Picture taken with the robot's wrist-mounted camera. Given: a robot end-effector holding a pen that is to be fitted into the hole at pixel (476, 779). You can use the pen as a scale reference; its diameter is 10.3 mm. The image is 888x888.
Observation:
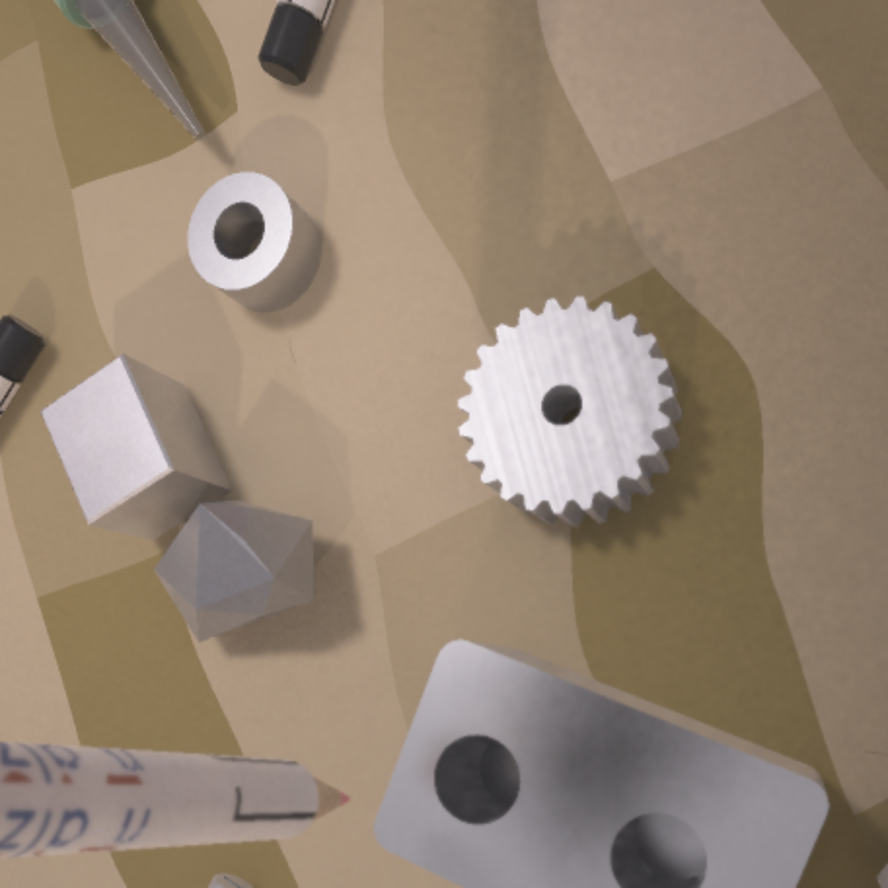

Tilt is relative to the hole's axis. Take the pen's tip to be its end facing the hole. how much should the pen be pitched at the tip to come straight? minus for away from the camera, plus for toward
-3°
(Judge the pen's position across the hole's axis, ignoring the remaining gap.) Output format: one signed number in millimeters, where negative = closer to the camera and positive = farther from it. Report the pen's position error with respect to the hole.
14.2
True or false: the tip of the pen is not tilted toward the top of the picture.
True
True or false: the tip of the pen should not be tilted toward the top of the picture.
False
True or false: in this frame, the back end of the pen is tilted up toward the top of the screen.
True
